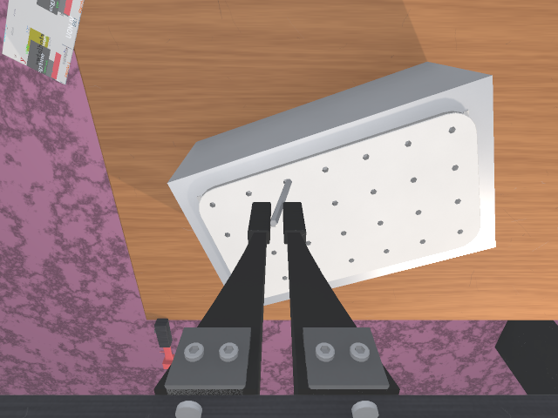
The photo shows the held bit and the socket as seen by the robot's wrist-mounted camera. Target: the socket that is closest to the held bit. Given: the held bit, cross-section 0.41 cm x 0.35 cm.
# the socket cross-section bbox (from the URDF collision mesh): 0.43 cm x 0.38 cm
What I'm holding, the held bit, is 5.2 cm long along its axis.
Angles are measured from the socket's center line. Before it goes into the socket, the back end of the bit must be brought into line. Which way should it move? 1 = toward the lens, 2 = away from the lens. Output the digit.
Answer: 2
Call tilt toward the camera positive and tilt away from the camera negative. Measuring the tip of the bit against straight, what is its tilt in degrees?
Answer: -2°
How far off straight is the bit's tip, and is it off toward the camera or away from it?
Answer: 2°, away from the camera
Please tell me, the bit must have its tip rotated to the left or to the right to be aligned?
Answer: To the left.
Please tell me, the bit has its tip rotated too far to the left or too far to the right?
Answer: Too far to the right.
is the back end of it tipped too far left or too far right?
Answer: left
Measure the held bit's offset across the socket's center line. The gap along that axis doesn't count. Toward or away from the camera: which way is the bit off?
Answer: Toward the camera
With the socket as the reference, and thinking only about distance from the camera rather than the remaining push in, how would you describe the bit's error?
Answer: Closer to the camera than the target
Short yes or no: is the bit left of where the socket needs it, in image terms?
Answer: No
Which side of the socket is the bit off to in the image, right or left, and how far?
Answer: Right, 1.6 mm
